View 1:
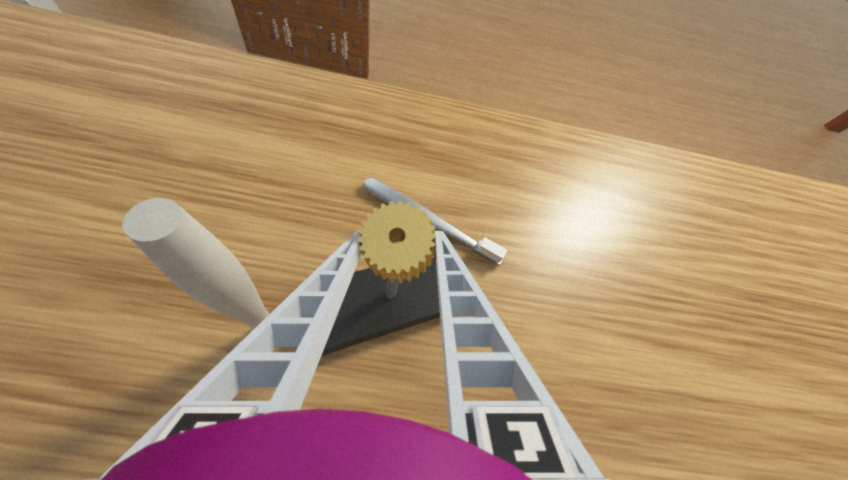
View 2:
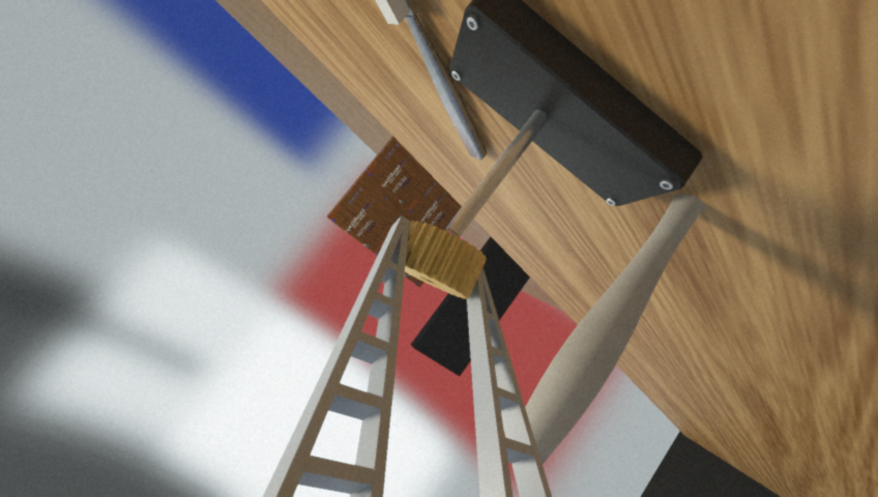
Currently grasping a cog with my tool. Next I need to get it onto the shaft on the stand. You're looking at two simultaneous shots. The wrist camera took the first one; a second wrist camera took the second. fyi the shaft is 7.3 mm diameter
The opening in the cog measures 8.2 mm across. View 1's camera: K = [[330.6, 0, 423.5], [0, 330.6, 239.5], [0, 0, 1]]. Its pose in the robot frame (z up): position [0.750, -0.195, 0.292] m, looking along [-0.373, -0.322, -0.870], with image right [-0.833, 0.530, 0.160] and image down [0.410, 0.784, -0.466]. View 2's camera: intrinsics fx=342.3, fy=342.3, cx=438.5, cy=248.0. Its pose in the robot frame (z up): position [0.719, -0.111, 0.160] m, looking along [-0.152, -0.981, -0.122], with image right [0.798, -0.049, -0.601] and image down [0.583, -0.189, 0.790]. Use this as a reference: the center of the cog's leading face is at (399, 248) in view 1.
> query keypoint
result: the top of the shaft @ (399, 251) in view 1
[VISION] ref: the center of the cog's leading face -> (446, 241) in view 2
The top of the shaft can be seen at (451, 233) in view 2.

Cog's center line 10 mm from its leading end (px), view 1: (398, 241)
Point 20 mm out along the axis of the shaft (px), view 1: (403, 233)
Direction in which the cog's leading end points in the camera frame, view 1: [0.00, 0.35, 0.94]
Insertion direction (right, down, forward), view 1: [-0.16, 0.47, 0.87]
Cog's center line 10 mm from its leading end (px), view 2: (436, 262)
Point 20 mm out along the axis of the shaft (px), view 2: (423, 270)
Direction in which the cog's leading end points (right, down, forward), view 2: [0.43, -0.89, 0.18]
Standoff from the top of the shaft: 4.2 mm
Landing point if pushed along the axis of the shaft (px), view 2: (452, 234)
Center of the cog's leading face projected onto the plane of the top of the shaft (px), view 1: (398, 251)

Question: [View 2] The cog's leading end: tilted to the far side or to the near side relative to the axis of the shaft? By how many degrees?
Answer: 3° to the far side

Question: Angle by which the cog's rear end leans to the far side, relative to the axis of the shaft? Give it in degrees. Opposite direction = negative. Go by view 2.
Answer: -3

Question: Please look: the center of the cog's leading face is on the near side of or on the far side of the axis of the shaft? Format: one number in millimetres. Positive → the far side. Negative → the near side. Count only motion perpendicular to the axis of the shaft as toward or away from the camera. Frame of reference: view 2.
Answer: 0.1

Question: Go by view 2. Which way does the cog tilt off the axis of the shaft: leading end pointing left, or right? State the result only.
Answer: Left

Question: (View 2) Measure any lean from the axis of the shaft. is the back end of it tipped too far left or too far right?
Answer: right

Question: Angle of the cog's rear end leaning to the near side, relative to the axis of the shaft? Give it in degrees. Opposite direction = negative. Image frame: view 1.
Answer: 9

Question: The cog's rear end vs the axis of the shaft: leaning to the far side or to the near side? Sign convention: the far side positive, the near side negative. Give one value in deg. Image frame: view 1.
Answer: -9
